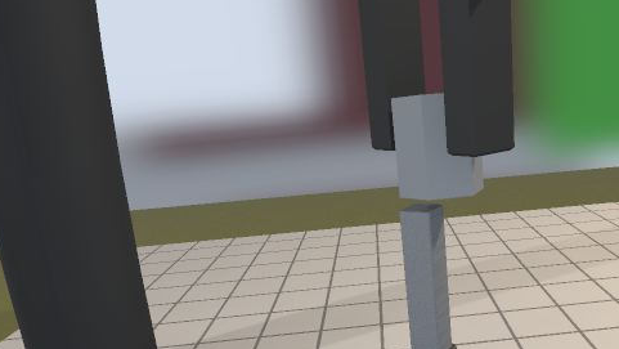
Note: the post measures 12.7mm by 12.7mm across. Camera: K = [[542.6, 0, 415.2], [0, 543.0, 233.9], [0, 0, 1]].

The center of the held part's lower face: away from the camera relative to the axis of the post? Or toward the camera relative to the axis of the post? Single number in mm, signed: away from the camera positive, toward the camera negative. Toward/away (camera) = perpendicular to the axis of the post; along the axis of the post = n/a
-3.5
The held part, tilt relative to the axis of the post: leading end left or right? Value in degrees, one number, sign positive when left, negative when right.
0
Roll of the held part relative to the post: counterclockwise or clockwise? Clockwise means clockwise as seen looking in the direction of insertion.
Counterclockwise
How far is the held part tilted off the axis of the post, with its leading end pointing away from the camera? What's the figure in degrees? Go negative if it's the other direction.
-3
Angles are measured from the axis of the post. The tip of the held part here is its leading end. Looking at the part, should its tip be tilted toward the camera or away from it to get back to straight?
away
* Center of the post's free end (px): (421, 207)
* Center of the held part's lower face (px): (442, 193)
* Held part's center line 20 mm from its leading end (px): (438, 138)
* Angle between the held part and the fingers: 3°
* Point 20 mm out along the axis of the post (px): (417, 154)
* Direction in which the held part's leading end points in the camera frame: [0.08, 0.97, 0.22]
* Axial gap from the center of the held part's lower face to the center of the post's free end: 5.6 mm
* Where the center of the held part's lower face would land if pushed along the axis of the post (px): (443, 208)
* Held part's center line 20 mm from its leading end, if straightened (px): (438, 138)
